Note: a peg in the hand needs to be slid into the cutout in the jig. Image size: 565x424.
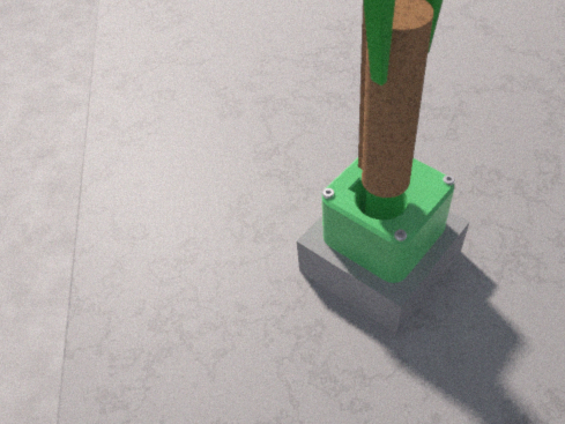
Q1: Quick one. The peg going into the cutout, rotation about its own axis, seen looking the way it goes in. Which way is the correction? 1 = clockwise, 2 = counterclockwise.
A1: 2
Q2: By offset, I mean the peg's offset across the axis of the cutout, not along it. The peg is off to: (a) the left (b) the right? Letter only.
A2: b
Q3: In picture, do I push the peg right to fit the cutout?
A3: No
